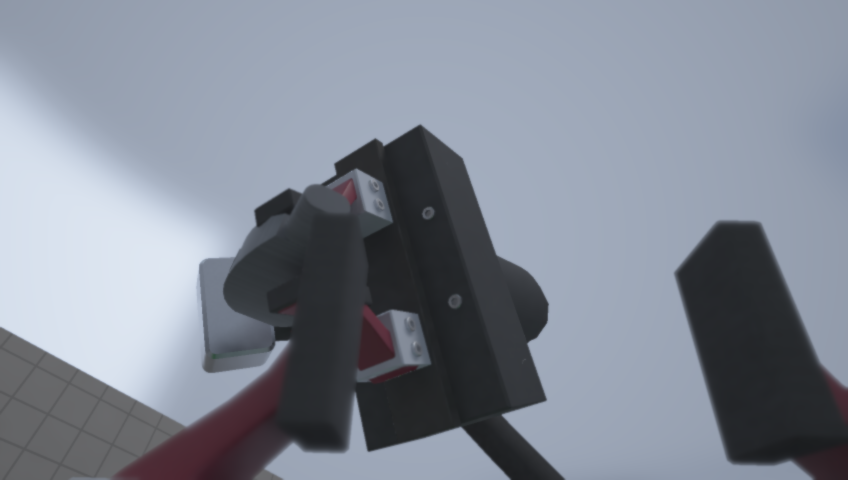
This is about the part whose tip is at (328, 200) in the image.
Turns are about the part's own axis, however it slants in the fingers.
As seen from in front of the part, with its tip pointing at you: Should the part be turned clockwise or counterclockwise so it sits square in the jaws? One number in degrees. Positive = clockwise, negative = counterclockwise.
-29
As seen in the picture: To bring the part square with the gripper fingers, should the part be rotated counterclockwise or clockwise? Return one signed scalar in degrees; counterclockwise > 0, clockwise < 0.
29
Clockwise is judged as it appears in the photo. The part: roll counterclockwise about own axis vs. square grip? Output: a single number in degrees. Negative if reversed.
-29
